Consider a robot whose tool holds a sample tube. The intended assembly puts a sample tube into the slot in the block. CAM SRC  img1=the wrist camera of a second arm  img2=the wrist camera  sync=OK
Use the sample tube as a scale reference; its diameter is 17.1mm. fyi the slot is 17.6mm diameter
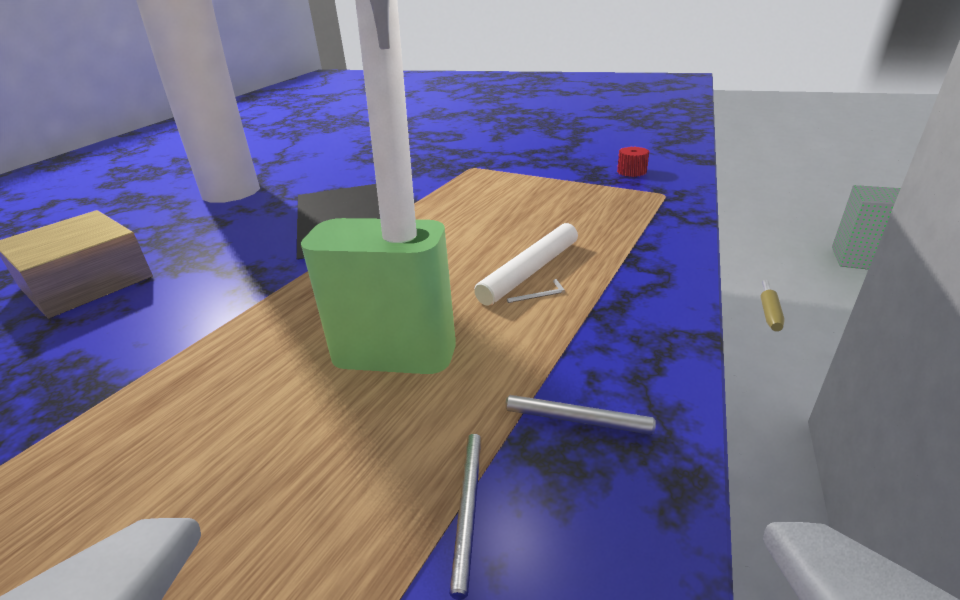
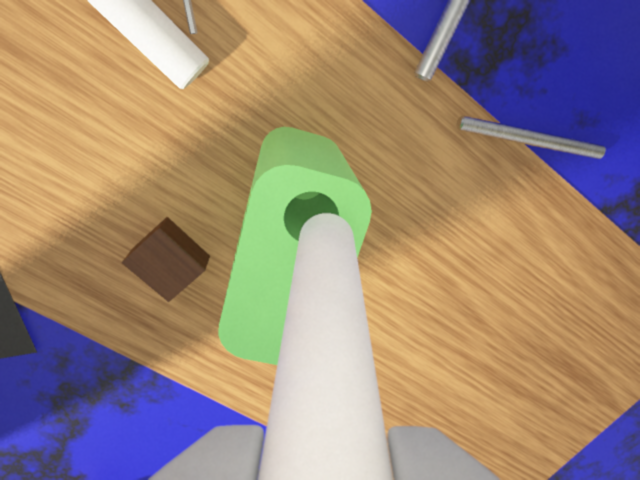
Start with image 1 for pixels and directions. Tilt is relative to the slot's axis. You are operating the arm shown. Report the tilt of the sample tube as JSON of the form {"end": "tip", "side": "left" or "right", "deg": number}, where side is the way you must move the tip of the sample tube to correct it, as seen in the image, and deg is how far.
{"end": "tip", "side": "right", "deg": 3}

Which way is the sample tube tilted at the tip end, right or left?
Left

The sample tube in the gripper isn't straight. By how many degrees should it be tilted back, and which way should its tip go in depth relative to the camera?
5°, tip away from the camera

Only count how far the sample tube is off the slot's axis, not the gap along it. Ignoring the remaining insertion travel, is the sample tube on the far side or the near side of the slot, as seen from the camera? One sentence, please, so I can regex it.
It is on the near side.

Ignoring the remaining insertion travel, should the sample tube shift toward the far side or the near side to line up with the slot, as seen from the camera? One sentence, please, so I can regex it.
It should shift toward the far side.

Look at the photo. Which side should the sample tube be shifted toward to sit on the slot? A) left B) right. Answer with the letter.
B
